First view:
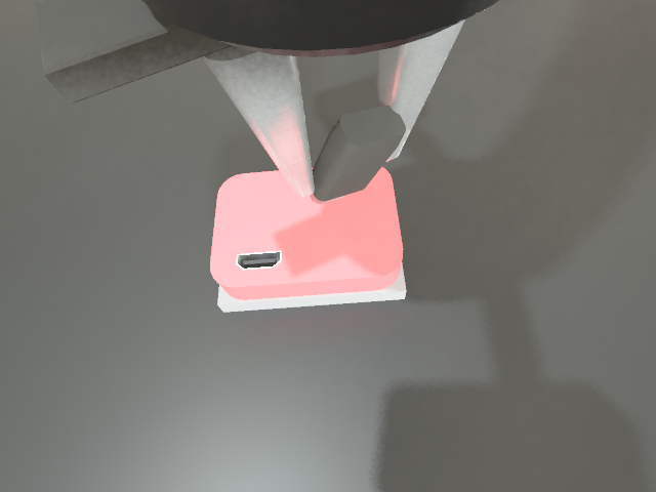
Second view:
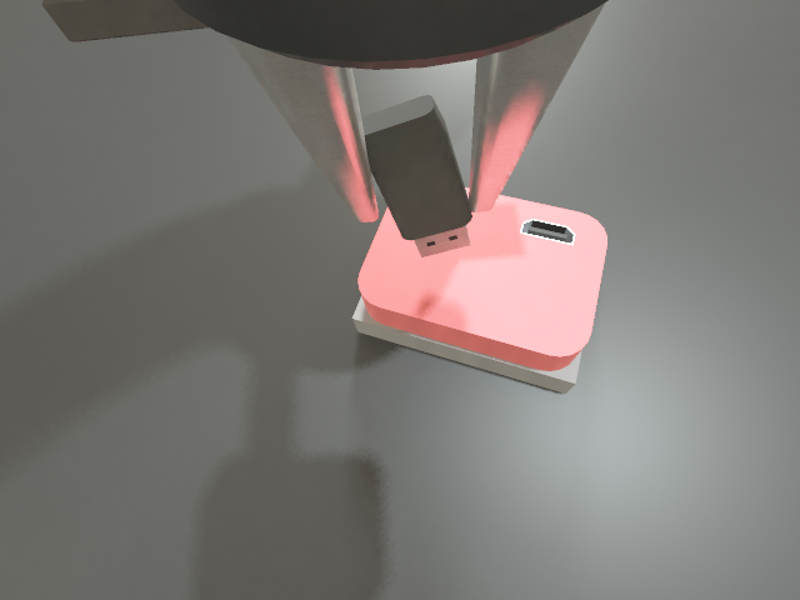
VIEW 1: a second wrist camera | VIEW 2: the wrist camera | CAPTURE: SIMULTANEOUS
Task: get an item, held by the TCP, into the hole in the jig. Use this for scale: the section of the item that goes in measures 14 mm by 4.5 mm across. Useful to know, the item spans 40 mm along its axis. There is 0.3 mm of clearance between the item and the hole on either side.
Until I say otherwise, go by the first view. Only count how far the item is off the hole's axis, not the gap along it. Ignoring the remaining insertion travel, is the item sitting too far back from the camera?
Yes.
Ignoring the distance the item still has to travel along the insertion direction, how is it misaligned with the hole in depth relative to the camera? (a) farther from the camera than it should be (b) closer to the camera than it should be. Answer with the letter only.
a
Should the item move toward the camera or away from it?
toward
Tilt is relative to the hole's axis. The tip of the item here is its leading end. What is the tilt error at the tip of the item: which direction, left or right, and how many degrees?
Left, 16°
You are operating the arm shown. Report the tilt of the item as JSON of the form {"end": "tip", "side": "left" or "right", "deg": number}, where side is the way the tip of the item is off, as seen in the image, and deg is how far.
{"end": "tip", "side": "left", "deg": 16}
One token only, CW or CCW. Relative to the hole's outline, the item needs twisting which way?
CW
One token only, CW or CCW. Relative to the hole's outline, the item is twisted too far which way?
CCW
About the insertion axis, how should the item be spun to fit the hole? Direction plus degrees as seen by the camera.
CW 22°
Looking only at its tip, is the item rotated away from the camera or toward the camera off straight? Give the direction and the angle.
Away from the camera, 14°
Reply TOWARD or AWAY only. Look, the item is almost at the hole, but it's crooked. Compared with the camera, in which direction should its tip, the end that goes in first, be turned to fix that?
TOWARD
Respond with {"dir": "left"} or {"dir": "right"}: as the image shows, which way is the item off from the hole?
{"dir": "right"}
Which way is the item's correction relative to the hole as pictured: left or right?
Left
